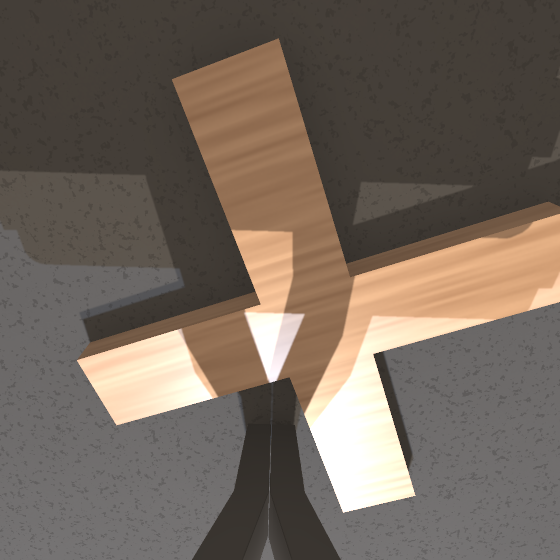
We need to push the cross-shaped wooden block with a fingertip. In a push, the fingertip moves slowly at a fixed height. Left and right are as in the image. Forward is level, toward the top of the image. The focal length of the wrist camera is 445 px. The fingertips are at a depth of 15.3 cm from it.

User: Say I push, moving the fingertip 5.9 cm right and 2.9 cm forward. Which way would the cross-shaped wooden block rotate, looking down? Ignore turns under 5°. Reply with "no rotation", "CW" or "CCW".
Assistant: CCW

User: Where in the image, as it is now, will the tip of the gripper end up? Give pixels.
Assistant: [455, 374]

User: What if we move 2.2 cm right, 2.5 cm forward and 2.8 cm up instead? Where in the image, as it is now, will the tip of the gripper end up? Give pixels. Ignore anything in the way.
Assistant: [352, 452]
